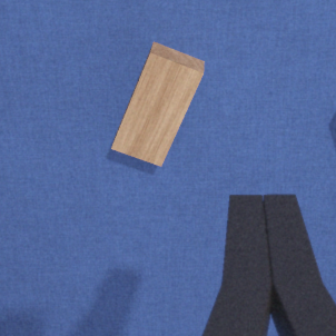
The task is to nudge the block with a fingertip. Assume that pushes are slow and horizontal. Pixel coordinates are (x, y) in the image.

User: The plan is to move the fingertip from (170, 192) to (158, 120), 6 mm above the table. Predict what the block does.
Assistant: It slides along with almost no turn.
